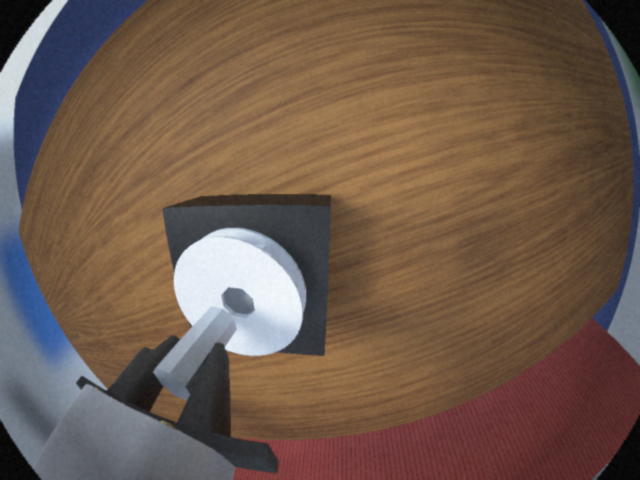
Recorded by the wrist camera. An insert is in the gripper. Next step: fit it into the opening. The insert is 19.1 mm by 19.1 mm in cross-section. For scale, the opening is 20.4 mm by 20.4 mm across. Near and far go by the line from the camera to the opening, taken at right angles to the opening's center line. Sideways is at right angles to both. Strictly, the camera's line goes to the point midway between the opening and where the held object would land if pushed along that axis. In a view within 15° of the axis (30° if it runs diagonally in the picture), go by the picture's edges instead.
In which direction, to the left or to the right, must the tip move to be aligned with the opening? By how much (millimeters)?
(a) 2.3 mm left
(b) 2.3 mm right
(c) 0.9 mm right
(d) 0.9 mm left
b

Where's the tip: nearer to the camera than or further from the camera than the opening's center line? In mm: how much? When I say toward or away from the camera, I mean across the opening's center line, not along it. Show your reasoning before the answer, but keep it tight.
Tip at (220, 321), opening at (237, 302)
Gap along the axis ≈ 12.4 mm
Pushed straight in, it lands at (228, 308)
Its miss has a component of 9.9 px further from the camera
Scale that way ≈ 1.21 px/mm
Offset = 9.9 / 1.21 = 8.2 mm
Answer: 8.2 mm further

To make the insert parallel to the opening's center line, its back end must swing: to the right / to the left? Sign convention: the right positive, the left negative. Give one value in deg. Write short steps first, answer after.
Tip at (220, 321)
30 mm back along its center line: (192, 357)
If it were straight, that would be at (196, 359)
The difference has a component of 4.4 px to the left
At about 2.15 px/mm, that's 4.4 / 2.15 = 2.0 mm
Its back end leans asin(2.0 / 30) = 4° that way, so its tip points to the right
Answer: 4
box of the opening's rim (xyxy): [221, 287, 254, 317]
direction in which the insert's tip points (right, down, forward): [0.13, -0.33, 0.94]
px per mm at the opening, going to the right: 1.7
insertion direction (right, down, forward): [0.06, -0.34, 0.94]
